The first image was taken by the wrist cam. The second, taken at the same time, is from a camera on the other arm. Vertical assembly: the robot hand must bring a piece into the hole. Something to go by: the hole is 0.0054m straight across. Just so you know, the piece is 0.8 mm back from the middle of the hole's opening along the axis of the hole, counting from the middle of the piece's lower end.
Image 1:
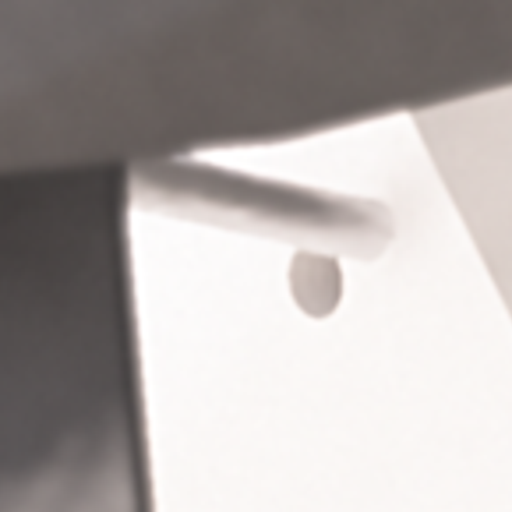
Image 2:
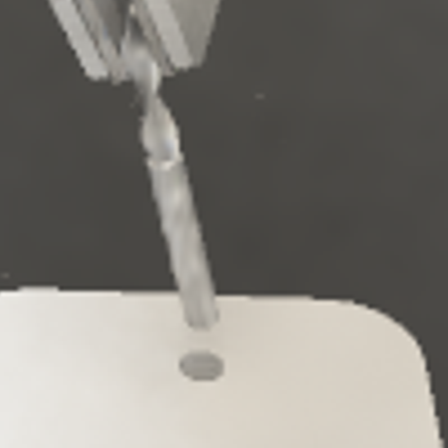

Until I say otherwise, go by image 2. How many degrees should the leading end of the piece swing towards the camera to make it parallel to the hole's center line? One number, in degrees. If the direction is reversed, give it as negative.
-2
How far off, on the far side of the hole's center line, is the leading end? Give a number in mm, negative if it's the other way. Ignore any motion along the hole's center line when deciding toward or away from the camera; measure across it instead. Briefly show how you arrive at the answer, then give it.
Image 2: leading end at (203, 321), hole at (201, 366)
Image 1: leading end at (376, 232), hole at (315, 280)
Let g be the gap along the axis, d the offset away from image 2's camera, and s the offset to the right in image 2
s ≈ -0.3 mm
In image 2 it looks 5.4 mm out along the axis: 0.75 g + 0.66 d = 5.4
In image 1 it looks -4.3 mm out along the axis: 0.72 g - 0.66 d - 0.21 s = -4.3
Solving: g = 0.7 mm, d = 7.4 mm
Answer: 7.4
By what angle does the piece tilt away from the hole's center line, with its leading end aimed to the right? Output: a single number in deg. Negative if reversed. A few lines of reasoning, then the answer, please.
Leading end at (203, 321)
30 mm back along its center line: (151, 106)
If it were straight, that would be at (225, 109)
The difference has a component of 74.3 px to the left
At about 9.15 px/mm, that's 74.3 / 9.15 = 8.1 mm
Its back end leans asin(8.1 / 30) = 16° that way, so its leading end points to the right
Answer: 16
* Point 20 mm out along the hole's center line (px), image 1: (80, 312)
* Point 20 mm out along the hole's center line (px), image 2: (216, 229)
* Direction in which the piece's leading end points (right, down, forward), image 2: [0.20, 0.74, 0.64]
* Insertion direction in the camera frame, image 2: [-0.07, 0.72, 0.69]
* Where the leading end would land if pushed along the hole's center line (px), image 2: (203, 326)
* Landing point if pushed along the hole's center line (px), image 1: (384, 231)
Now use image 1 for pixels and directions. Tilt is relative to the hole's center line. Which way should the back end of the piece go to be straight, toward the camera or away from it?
Toward the camera, by 3°.
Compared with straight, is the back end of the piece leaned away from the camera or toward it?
Away from the camera
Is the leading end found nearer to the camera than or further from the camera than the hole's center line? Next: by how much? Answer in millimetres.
Nearer, 6.9 mm
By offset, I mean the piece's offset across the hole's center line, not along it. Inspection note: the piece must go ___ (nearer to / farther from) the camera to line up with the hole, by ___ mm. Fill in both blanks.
Farther from, 6.9 mm
